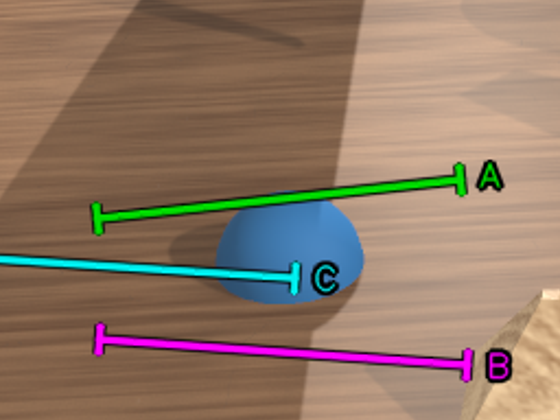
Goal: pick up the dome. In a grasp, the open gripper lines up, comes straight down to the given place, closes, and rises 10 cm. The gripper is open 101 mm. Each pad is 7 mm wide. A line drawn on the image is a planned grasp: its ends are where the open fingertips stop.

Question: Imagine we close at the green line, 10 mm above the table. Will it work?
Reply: No.
